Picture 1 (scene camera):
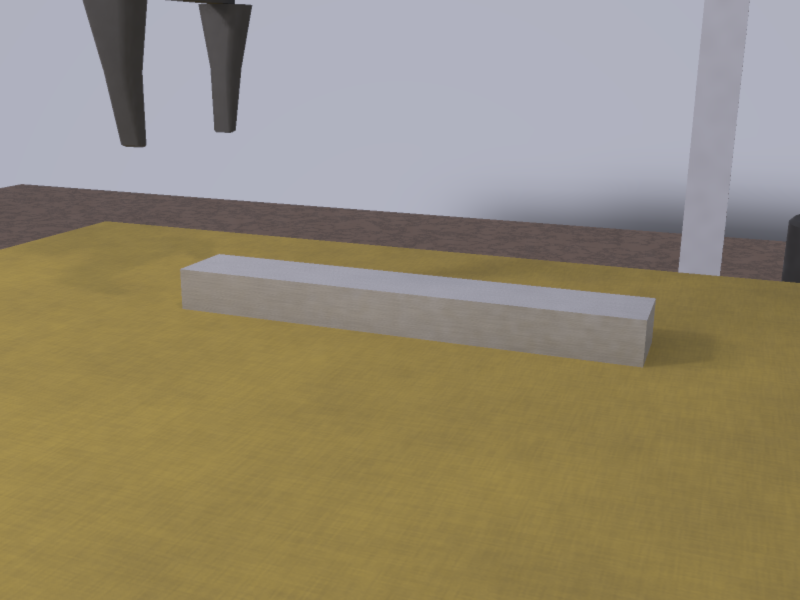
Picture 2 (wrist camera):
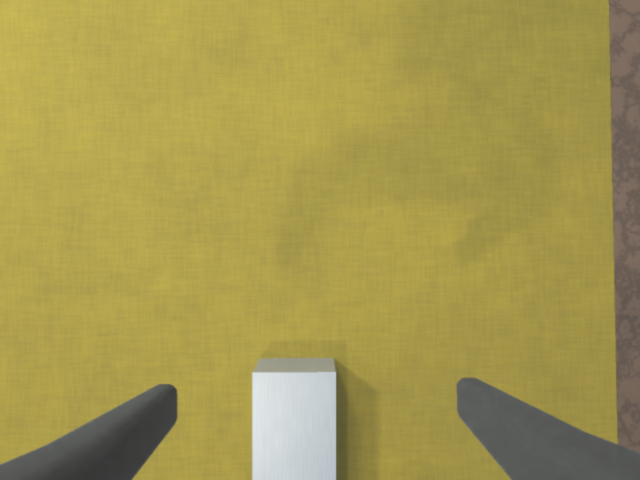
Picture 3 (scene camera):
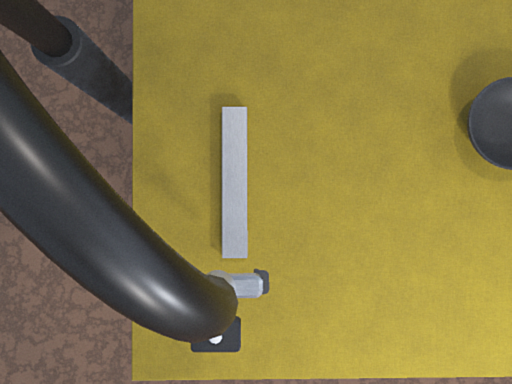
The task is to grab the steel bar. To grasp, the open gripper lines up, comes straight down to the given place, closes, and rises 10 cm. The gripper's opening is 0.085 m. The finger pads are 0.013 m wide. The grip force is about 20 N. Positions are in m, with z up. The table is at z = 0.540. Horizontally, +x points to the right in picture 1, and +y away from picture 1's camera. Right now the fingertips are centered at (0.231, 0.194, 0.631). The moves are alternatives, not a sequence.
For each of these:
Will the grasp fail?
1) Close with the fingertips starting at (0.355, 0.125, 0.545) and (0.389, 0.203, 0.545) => Yes
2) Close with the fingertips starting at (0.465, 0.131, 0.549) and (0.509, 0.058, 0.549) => Yes
